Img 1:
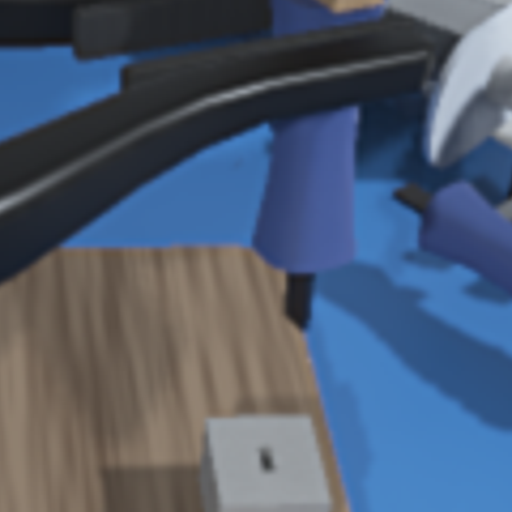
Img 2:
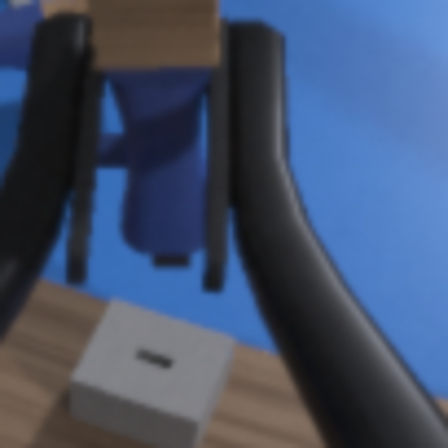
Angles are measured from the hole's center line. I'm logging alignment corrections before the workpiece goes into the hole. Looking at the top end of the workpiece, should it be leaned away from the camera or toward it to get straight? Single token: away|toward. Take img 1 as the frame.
toward

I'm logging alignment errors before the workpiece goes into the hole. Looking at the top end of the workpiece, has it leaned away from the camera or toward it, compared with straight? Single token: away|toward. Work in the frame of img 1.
away

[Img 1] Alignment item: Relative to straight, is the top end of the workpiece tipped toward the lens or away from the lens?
The top end is tipped 4° away from the lens.

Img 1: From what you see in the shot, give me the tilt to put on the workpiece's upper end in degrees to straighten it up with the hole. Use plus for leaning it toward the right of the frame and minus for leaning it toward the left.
3°

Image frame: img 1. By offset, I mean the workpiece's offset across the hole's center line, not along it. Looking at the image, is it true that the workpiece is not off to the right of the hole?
No

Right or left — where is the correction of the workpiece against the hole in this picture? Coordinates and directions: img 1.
Left
